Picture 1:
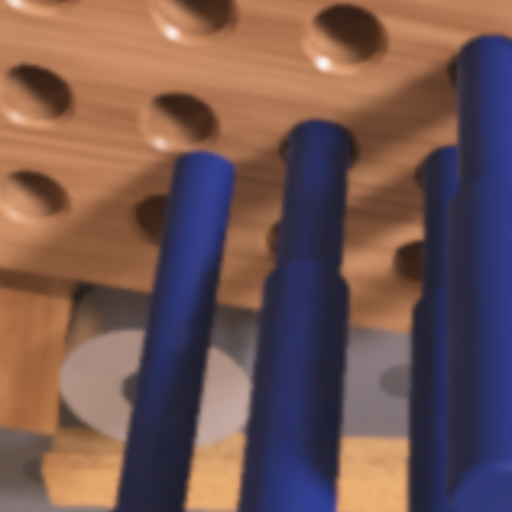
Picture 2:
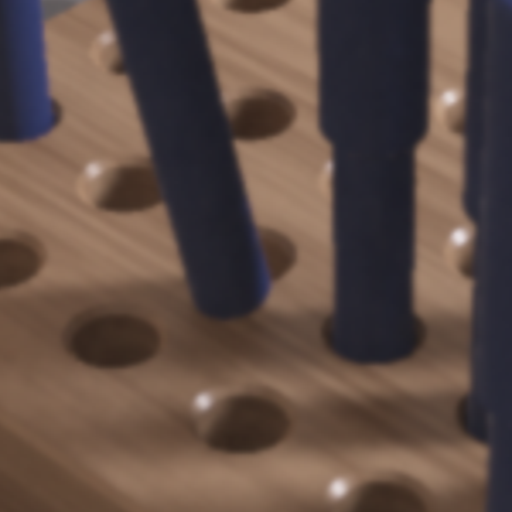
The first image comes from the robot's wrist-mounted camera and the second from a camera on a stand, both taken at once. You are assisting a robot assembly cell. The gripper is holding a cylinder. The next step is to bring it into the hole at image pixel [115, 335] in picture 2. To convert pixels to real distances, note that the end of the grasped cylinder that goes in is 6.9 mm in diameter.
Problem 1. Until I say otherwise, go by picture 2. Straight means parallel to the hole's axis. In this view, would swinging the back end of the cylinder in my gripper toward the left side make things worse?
Yes
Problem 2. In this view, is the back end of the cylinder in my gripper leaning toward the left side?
Yes
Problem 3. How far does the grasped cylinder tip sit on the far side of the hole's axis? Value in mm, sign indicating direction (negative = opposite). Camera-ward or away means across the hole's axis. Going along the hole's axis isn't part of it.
4.1
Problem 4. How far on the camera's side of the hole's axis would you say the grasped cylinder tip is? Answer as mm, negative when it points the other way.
-4.1
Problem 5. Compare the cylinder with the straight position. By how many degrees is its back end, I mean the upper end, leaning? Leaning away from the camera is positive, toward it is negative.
-8°
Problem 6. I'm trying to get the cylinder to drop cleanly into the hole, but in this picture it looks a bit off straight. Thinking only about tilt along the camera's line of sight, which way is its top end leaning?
Toward the camera
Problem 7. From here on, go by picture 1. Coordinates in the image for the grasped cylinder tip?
[204, 169]
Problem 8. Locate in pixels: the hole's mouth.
[166, 221]
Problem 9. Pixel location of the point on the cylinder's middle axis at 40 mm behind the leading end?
[150, 504]
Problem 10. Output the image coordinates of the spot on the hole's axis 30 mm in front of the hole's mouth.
[129, 428]
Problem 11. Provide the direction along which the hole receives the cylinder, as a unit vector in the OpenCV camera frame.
[0.01, -0.78, 0.63]
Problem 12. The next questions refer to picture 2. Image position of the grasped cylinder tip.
[231, 290]
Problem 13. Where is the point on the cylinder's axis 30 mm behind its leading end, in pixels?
[158, 23]
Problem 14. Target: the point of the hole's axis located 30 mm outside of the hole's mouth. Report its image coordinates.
[89, 28]
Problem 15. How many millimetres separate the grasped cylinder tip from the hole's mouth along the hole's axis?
0.9 mm
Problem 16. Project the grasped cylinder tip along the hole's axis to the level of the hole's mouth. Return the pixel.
[231, 298]
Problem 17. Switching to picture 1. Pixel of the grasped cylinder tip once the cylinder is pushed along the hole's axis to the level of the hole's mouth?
[205, 163]
